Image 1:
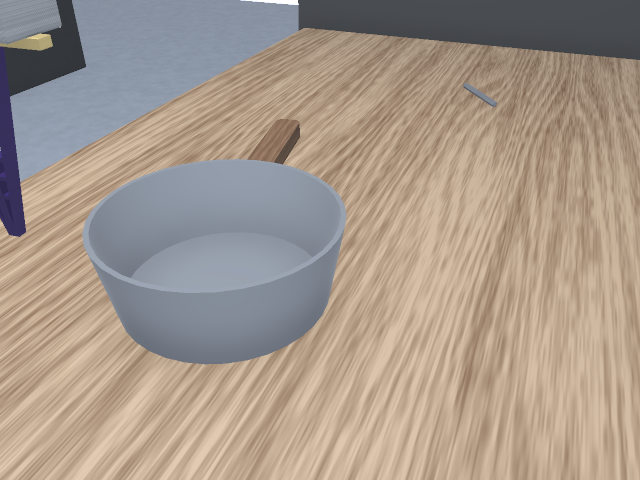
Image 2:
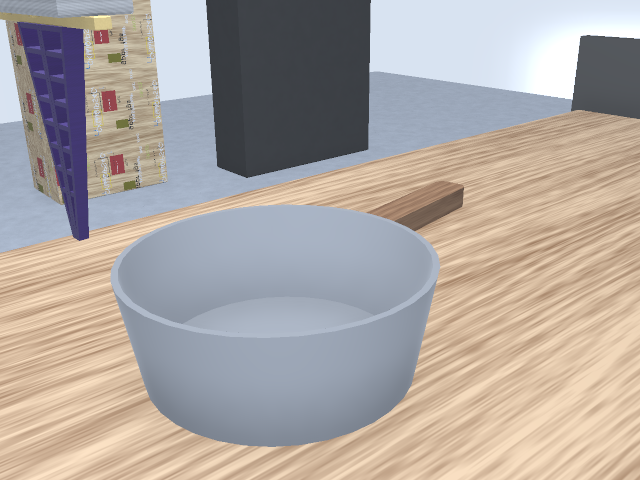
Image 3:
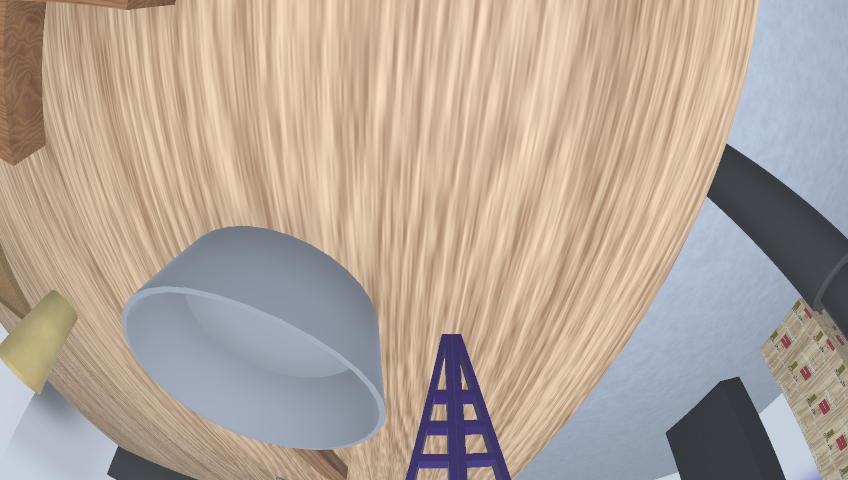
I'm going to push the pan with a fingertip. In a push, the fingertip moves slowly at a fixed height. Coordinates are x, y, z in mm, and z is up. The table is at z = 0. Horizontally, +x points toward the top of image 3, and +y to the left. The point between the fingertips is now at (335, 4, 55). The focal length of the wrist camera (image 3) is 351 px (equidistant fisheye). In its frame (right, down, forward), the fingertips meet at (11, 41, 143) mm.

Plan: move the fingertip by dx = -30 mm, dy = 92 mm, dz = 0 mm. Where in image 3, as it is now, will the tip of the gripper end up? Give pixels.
(268, 365)

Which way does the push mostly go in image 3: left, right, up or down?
left

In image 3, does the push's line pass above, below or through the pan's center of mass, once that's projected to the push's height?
Above it

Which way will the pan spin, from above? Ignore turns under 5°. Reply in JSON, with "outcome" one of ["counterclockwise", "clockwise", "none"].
{"outcome": "counterclockwise"}

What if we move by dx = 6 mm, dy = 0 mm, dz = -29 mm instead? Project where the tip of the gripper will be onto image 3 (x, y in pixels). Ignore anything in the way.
(449, 281)

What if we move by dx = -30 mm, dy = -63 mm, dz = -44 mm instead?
(550, 309)

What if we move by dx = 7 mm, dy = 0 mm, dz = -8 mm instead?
(450, 312)

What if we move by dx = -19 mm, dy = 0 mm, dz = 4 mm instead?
(449, 370)

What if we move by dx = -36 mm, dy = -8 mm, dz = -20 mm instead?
(460, 351)

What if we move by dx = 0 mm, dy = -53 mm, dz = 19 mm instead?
(580, 369)

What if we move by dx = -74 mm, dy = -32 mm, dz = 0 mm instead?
(497, 414)

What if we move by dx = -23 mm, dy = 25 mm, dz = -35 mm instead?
(398, 313)
